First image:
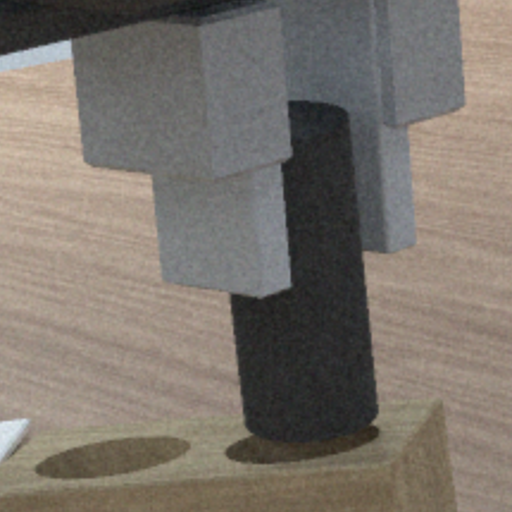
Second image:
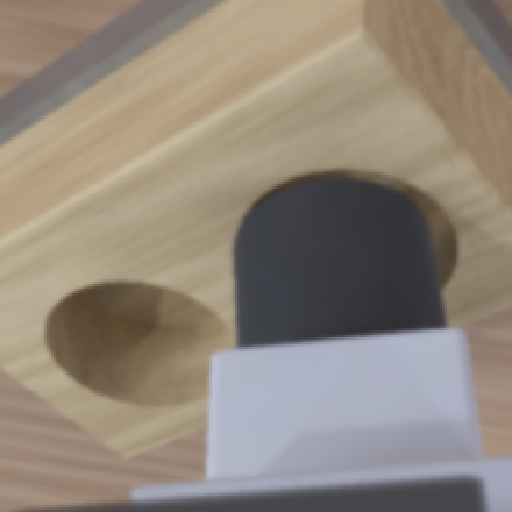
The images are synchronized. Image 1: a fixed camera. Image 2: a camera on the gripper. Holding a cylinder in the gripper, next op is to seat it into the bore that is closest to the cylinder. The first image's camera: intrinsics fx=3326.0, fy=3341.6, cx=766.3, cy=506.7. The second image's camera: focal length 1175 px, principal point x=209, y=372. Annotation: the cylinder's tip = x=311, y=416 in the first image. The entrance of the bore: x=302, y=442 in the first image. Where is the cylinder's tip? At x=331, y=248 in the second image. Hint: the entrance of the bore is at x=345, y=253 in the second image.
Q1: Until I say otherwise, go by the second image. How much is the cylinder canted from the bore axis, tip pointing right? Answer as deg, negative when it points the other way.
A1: -8.1
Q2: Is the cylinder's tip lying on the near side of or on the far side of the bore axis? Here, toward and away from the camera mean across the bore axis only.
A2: near side
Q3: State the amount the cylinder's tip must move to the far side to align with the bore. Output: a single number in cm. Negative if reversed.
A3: 0.39
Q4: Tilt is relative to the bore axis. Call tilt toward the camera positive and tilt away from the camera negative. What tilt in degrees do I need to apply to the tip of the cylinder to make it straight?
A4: -3.4°
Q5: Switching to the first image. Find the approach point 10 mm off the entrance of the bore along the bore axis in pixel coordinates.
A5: x=293, y=384
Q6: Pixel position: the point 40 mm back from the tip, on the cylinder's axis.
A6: x=286, y=190
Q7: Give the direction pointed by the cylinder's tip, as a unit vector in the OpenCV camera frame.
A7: [0.05, 0.91, 0.40]
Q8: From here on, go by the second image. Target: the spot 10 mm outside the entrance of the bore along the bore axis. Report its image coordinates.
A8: x=341, y=316
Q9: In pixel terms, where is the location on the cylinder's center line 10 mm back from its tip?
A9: x=339, y=317
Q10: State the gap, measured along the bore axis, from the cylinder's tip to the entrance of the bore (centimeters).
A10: 0.32 cm
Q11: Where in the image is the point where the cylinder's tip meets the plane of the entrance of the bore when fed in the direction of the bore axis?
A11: x=332, y=228
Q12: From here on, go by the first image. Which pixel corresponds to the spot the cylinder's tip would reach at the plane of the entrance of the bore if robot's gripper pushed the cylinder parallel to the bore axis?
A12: x=314, y=435
